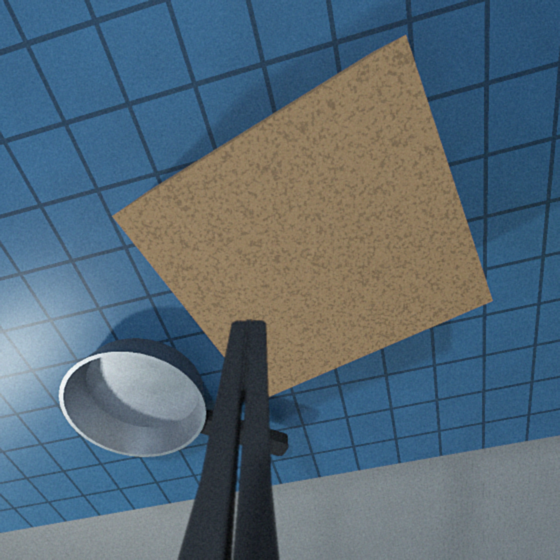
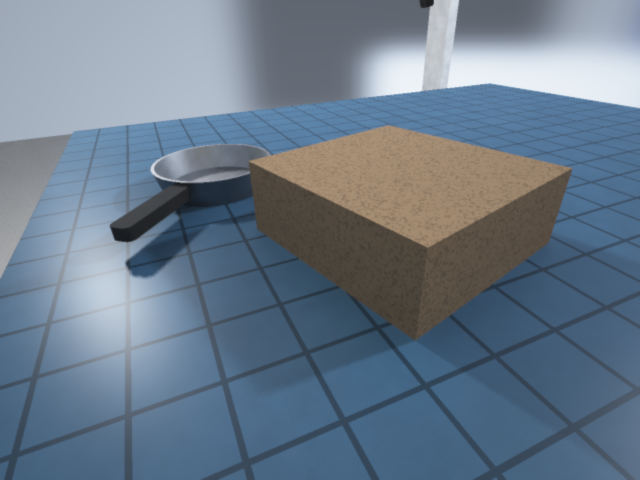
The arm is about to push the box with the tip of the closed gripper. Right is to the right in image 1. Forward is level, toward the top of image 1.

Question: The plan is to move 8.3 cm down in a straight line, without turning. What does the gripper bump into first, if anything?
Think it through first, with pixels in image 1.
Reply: Path of the gripper's tip: (249, 325) to (258, 244)
Height above the table: 18.7 cm to 10.5 cm
Nothing is in the way.
Answer: Nothing
